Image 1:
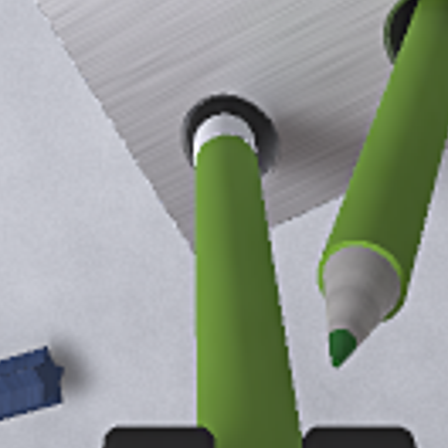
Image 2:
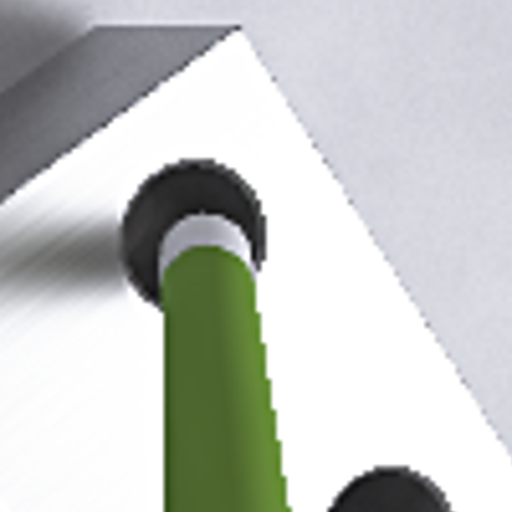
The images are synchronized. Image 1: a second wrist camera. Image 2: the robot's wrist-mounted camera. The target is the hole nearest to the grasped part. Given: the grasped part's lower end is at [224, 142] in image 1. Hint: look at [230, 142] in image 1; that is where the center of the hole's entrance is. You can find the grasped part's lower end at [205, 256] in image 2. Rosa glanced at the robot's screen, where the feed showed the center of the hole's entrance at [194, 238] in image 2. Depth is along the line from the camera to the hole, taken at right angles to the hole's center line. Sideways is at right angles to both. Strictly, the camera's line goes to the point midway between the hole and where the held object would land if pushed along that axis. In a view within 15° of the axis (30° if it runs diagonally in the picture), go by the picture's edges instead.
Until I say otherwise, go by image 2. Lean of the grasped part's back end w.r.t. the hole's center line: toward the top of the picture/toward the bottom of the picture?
down
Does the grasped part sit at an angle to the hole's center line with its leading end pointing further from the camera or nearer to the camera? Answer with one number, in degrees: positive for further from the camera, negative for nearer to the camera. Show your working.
Leading end at [205, 256]
50 mm back along its center line: [222, 461]
If it were straight, that would be at [417, 326]
The difference has a component of 136.8 px nearer to the camera
At about 12.3 px/mm, that's 136.8 / 12.3 = 11.1 mm
Its back end leans asin(11.1 / 50) = 13° that way, so its leading end points further from the camera
So: 13
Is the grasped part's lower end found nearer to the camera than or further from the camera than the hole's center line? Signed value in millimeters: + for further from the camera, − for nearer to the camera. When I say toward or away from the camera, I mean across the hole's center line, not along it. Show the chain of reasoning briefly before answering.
Image 2: leading end at [205, 256], hole at [194, 238]
Image 1: leading end at [224, 142], hole at [230, 142]
Let g be the gap along the axis, d the offset away from image 2's camera, and s the offset downward in image 2
s ≈ 1.4 mm
In image 2 it looks 1.5 mm out along the axis: 0.33 g + 0.94 d - 0.01 s = 1.5
In image 1 it looks 0.4 mm out along the axis: 0.52 g + 0.14 d - 0.84 s = 0.4
Solving: g = 2.9 mm, d = 0.6 mm
So: 0.6
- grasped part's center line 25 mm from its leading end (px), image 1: [229, 199]
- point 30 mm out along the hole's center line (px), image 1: [168, 248]
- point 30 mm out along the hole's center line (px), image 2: [304, 272]
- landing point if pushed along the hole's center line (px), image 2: [195, 253]
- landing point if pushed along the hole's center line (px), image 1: [229, 133]
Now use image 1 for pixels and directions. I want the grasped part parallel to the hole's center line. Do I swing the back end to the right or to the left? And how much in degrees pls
10° left
